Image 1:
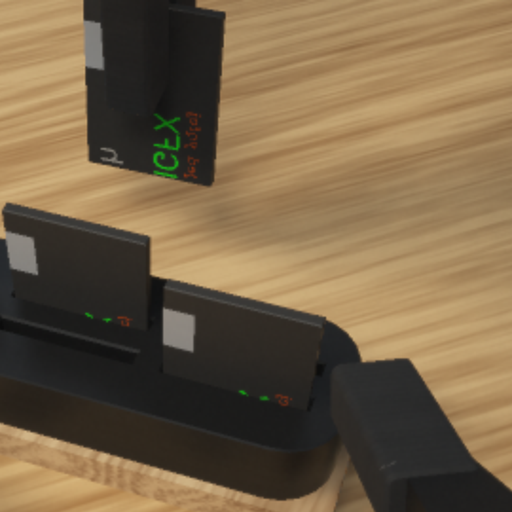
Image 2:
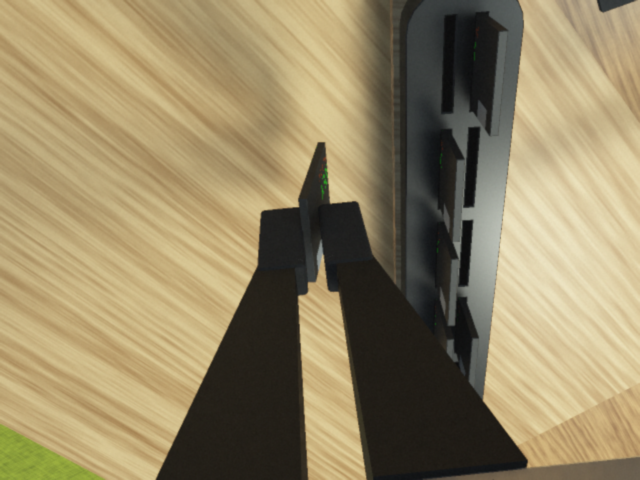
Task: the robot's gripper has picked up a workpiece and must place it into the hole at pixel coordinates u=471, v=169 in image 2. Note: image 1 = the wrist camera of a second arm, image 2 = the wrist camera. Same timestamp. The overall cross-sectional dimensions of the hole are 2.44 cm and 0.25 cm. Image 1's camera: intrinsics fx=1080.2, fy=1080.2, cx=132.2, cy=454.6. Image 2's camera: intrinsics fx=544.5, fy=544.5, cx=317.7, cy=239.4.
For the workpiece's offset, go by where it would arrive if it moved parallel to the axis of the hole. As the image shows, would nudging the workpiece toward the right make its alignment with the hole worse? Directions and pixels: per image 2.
No

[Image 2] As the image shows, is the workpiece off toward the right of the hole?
No

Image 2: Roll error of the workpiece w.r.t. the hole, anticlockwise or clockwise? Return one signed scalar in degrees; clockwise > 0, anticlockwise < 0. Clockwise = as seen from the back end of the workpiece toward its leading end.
0.3

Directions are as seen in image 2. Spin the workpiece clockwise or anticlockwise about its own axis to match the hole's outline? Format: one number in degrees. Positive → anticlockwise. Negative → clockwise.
0.3

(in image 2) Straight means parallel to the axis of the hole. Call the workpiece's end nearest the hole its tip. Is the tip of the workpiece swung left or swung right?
It's swung right.

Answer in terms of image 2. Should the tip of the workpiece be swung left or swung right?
It should be swung left.

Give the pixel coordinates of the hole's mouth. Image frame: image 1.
(65, 339)

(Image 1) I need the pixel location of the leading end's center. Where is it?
(150, 171)

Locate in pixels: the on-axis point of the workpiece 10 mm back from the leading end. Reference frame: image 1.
(151, 123)

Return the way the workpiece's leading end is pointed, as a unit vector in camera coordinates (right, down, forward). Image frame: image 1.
[0.00, 0.67, 0.74]

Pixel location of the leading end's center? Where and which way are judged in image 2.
(324, 180)

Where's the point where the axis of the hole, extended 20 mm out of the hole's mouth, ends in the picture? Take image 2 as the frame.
(488, 202)

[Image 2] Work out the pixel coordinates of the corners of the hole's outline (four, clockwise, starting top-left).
(469, 128), (478, 127), (473, 206), (464, 206)

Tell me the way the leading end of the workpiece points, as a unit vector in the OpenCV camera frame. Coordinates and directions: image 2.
[0.14, -0.56, 0.82]

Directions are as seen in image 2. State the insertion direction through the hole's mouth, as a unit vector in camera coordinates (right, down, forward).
[0.02, -0.53, 0.85]

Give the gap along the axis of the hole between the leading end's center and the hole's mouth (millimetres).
1 mm

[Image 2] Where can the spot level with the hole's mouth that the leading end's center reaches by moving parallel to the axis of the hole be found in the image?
(324, 178)

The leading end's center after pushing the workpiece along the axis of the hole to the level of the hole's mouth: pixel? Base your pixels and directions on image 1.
(150, 178)
